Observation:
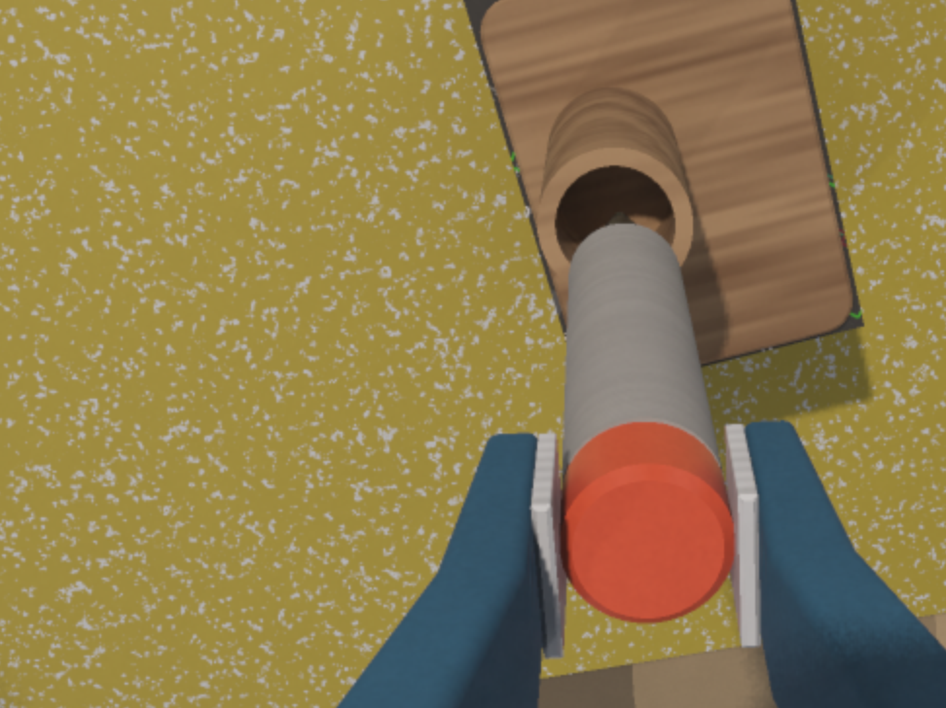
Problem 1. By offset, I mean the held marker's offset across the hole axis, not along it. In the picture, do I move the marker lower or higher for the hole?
Move it lower in the picture.
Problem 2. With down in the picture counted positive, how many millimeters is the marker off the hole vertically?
-7.6 mm
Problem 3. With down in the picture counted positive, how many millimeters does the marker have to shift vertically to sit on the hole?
7.6 mm
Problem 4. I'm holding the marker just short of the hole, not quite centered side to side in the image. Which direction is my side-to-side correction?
Leftward.
